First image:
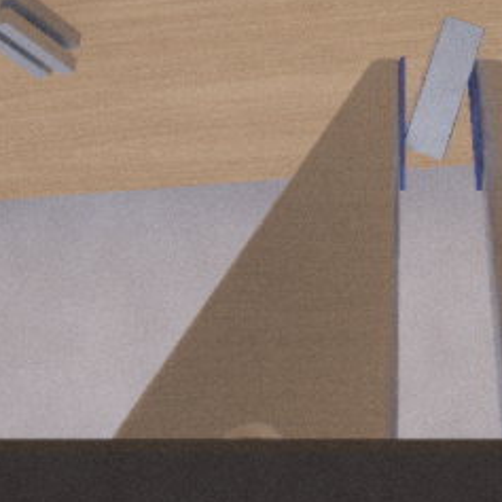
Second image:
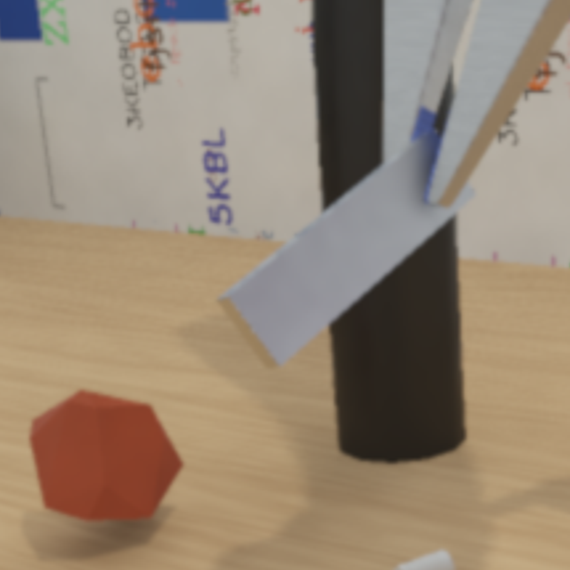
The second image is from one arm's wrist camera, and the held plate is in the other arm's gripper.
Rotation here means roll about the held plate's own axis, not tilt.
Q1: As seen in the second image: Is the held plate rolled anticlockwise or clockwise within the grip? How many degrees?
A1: 18.8° anticlockwise
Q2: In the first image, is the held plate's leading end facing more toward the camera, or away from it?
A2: Away
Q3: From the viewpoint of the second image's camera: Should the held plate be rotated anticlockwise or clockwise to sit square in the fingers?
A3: Clockwise
